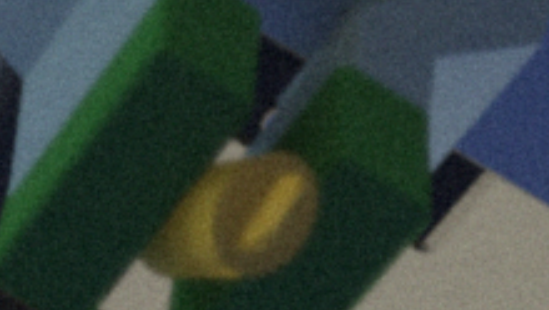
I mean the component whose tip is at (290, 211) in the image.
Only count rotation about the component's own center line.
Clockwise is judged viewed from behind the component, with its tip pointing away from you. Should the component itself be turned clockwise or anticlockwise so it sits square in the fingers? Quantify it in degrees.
5 deg clockwise
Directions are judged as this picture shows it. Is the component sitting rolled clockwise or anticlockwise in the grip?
clockwise
